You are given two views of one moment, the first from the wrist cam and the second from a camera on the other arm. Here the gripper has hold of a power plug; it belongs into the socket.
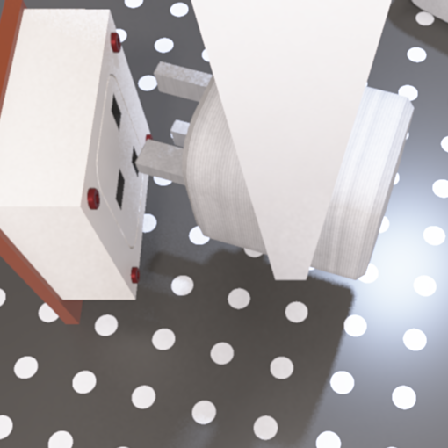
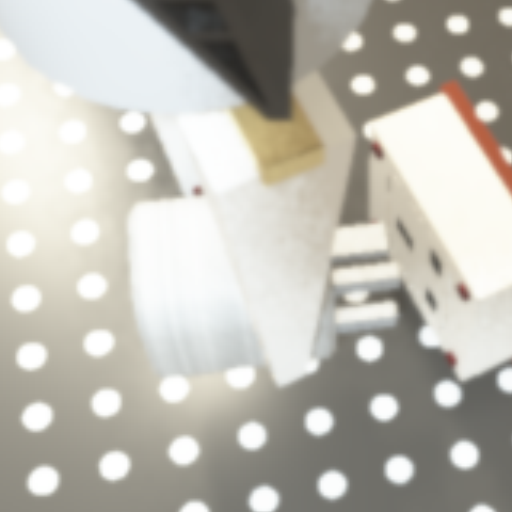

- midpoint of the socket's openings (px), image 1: [123, 166]
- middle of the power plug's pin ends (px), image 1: [153, 133]
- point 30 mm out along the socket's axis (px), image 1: [230, 166]
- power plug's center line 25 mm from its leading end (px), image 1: [241, 156]
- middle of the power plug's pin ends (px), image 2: [392, 263]
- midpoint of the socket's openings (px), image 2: [417, 255]
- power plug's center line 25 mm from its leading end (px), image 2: [298, 275]
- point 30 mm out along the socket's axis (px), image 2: [318, 298]
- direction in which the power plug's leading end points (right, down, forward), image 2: [0.98, -0.12, 0.15]
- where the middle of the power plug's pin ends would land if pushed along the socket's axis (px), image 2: [425, 248]
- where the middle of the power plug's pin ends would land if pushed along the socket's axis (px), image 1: [115, 133]

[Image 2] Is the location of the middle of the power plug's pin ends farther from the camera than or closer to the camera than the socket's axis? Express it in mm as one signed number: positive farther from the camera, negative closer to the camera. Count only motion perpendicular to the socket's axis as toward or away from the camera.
-10.3

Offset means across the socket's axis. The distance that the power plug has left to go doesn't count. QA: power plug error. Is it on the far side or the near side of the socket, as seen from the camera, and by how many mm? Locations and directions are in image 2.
Near side, 10.3 mm

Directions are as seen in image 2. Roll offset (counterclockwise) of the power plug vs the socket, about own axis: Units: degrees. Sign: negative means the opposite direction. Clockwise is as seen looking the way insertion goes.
0

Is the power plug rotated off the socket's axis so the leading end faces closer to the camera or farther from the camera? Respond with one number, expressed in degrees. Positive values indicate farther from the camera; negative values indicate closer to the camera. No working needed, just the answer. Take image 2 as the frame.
-8

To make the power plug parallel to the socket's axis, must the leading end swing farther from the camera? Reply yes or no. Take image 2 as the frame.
yes

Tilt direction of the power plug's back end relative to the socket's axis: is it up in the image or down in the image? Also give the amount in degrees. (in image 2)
16 deg up
